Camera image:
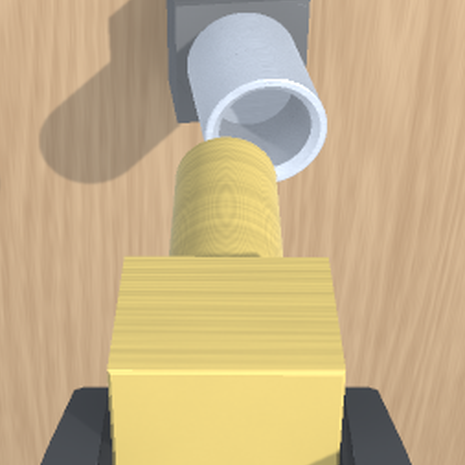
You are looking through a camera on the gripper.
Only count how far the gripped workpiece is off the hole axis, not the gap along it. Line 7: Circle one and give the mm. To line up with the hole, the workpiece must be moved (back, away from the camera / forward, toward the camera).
Back, away from the camera, 13.2 mm
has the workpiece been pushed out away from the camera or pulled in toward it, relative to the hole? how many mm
pulled in toward the camera, 13.2 mm
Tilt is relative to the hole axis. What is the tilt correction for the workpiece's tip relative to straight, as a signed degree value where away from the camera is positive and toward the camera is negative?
-6°
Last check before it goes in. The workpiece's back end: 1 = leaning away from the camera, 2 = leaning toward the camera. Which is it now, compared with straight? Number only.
2
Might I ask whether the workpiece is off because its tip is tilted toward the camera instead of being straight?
No
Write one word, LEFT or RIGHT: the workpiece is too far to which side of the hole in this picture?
LEFT
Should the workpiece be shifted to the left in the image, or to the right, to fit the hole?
It should be shifted to the right.
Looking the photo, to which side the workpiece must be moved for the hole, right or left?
Right
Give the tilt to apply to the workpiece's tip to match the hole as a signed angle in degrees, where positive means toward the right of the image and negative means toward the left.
-7°
